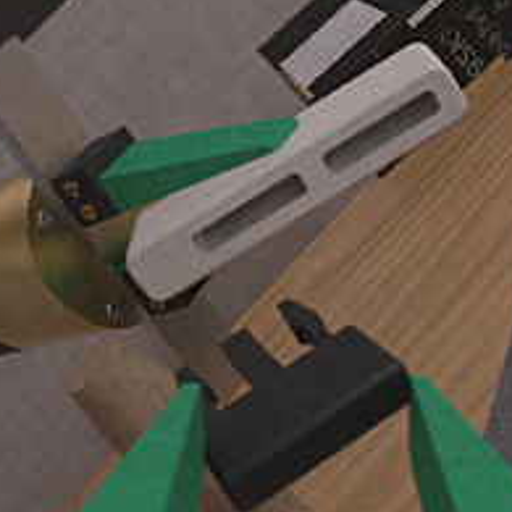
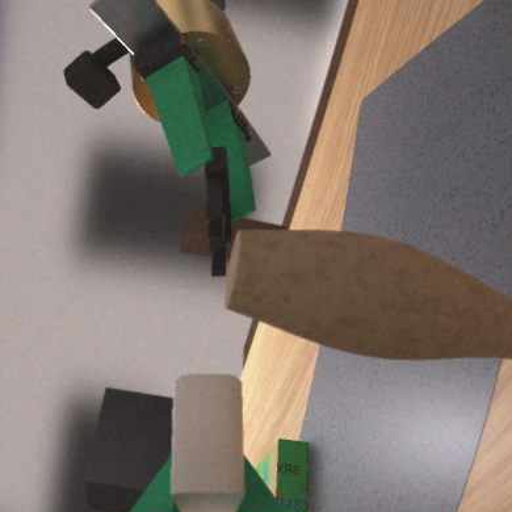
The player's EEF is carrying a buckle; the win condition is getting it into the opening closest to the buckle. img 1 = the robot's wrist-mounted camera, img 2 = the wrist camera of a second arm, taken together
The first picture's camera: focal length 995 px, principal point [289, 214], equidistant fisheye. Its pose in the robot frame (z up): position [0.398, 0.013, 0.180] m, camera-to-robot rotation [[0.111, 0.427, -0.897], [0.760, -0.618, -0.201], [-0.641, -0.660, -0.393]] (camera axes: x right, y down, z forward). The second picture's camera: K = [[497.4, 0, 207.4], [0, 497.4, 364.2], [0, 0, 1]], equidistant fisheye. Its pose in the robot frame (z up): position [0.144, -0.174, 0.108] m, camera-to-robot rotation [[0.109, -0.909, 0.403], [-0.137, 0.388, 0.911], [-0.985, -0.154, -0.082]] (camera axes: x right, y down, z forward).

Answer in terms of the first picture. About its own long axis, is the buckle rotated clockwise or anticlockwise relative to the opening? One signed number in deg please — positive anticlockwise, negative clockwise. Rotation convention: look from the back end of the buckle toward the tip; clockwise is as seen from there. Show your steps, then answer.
Across its tip, its midline runs from [179, 382] to [294, 306]
Matched to the opening, that would run from [182, 387] to [291, 301]
So it's rolled about 5° clockwise
So: -5

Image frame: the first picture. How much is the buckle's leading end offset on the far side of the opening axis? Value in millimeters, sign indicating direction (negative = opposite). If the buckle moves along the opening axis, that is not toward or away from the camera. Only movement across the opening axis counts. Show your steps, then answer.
The first picture: tip at [237, 344], opening at [249, 214]
The second picture: tip at [215, 245], opening at [207, 416]
Let g be the gap along the axis, d the offset away from the first picture's camera, and s the offset to the right in the first picture
s ≈ -2.4 mm
In the first picture it looks 24.2 mm out along the axis: 0.35 g + 0.94 d + 0.01 s = 24.2
In the second picture it looks 54.5 mm out along the axis: 0.96 g + 0.16 d - 0.24 s = 54.5
Solving: g = 55.3 mm, d = 5.2 mm
So: 5.2

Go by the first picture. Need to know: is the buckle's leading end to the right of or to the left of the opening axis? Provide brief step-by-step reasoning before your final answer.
Tip at [237, 344], opening at [249, 214]
Gap along the axis ≈ 55.5 mm
Pushed straight in, it lands at [239, 233]
Its miss has a component of 10.1 px to the left
Scale that way ≈ 4.24 px/mm
Offset = 10.1 / 4.24 = 2.4 mm
So: Left

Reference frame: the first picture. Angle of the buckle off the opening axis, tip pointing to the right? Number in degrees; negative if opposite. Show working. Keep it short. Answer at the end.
Tip at [237, 344]
30 mm back along its center line: [291, 405]
If it were straight, that would be at [235, 433]
The difference has a component of 55.4 px to the right
At about 6.31 px/mm, that's 55.4 / 6.31 = 8.8 mm
Its back end leans asin(8.8 / 30) = 17° that way, so its tip points to the left
So: -17

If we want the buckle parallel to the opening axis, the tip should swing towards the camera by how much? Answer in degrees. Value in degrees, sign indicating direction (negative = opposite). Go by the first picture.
9

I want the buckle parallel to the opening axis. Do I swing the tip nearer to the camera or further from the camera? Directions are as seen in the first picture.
Nearer

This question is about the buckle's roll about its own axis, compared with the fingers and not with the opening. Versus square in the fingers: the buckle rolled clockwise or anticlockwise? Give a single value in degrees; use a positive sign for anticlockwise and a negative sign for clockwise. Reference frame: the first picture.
27
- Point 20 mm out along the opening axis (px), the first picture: [249, 246]
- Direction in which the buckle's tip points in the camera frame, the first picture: [-0.33, -0.20, 0.92]
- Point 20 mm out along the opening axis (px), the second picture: [207, 351]
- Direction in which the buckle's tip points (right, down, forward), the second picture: [-0.05, 0.74, -0.67]
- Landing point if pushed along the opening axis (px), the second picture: [217, 410]

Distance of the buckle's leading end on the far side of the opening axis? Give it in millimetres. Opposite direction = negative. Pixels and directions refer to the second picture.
-4.8

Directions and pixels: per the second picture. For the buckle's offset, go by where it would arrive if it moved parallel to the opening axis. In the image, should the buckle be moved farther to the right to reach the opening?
No

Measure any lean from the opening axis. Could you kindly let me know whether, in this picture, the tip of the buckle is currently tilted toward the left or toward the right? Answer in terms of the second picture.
The tip is tilted toward the left.

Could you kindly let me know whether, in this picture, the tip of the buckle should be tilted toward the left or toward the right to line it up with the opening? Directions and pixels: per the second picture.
The tip should be tilted toward the right.
